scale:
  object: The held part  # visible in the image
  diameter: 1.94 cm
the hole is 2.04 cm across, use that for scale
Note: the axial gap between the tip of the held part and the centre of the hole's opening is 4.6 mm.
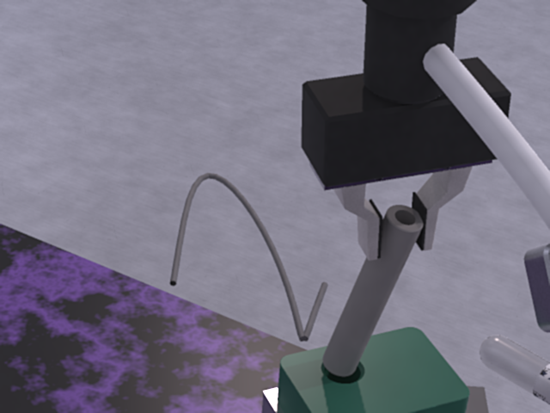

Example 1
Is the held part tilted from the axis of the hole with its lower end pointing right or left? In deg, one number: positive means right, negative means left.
-12
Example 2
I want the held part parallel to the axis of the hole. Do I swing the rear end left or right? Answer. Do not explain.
Left
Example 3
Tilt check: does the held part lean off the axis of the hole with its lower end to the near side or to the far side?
Far side
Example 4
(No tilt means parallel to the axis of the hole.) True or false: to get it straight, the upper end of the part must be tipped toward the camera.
False
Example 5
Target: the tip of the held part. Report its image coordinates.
(339, 362)
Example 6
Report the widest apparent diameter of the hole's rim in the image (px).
37 px
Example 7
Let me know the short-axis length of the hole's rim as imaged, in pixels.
24 px
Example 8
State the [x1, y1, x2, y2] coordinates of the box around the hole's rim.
[324, 357, 361, 381]
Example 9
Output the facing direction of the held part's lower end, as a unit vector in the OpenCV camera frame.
[-0.26, 0.72, 0.65]
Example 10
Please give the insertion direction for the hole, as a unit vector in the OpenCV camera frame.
[-0.07, 0.83, 0.55]
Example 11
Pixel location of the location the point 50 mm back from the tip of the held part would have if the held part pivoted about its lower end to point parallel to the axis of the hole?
(348, 290)
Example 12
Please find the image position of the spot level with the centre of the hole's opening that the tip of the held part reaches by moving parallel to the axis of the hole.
(338, 368)
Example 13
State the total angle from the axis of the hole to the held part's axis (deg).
14°
